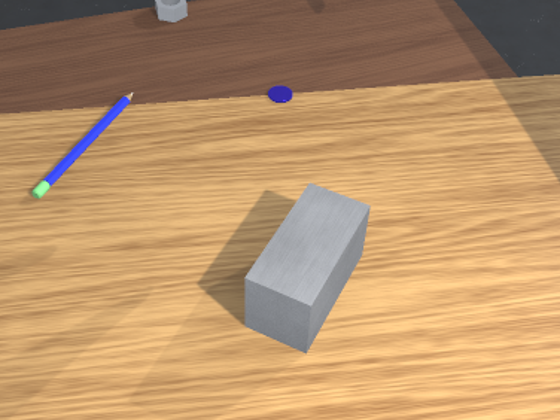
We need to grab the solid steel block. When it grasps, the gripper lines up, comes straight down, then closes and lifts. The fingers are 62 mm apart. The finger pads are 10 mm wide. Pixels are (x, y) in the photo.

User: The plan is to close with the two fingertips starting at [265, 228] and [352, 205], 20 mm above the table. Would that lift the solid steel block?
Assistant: No.
